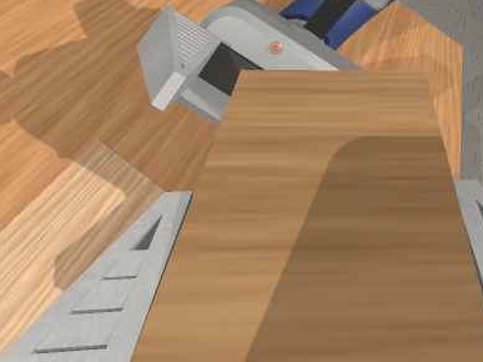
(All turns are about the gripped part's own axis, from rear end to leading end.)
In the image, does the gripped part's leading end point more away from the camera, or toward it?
Away
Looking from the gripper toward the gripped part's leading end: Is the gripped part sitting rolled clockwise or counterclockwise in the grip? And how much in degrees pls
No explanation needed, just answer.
0 degrees
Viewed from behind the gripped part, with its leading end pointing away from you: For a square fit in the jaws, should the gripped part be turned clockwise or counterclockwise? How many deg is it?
0 degrees
